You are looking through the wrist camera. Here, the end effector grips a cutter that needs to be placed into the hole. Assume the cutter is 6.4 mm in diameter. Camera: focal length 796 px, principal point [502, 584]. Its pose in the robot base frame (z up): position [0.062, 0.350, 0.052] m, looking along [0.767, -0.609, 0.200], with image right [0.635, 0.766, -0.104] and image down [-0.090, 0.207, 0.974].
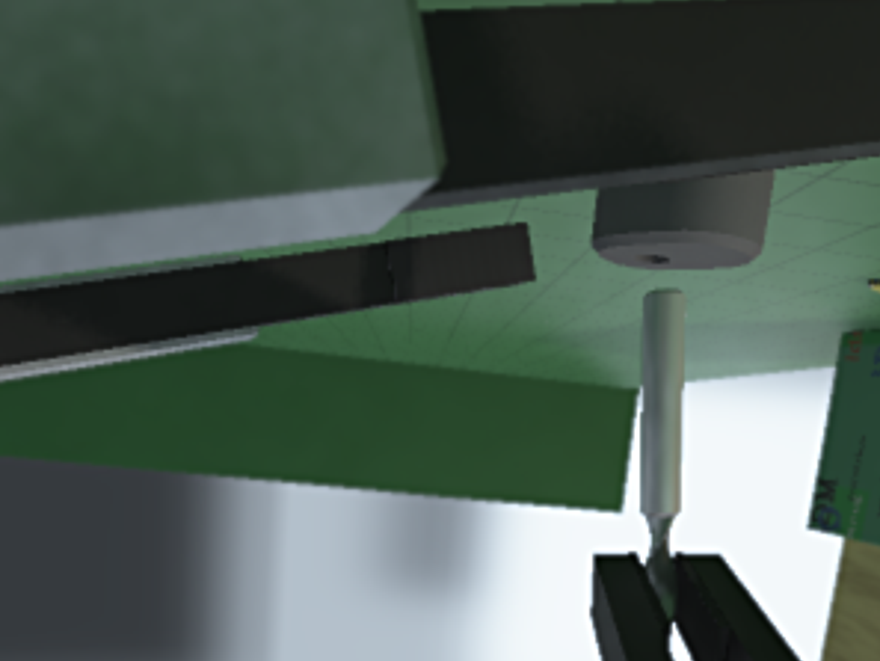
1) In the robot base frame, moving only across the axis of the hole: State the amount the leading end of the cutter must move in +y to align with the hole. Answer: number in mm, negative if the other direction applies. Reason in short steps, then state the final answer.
Move right ≈ -2.8 mm, along [0.51, 0.86, 0.00]
Move away from the camera ≈ 28.2 mm, along [0.86, -0.51, 0.00]
y: -2.8 × 0.86 + 28.2 × -0.51 = -16.8 mm
Final answer: -16.8
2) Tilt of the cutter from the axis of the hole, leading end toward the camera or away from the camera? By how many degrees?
Away, 5°
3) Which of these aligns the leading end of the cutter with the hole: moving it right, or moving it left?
Left
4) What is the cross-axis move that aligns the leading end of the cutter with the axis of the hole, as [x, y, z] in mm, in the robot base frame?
[22.9, -16.7, 0.0]
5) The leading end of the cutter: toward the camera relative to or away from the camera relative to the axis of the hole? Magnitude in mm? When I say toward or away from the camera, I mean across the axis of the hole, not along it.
Unclear from this view: somewhere between 31.0 mm toward and 20.0 mm toward. I'd look again from closer, or from another side.
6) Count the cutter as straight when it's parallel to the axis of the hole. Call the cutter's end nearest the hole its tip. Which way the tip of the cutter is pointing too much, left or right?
It points too much to the left.
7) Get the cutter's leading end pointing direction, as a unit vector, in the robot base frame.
[0.02, -0.15, -0.99]
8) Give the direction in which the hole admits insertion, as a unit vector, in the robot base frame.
[0.00, 0.00, -1.00]
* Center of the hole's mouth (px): [651, 259]
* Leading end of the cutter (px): [664, 293]
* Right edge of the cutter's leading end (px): [681, 292]
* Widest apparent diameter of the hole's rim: 38 px
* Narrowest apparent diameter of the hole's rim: 8 px
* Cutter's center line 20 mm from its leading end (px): [661, 426]
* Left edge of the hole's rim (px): [632, 257]
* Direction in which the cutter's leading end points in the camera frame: [0.00, -1.00, -0.09]
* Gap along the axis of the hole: 10.4 mm
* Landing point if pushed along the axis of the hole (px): [674, 220]
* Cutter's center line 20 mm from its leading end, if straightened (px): [645, 426]
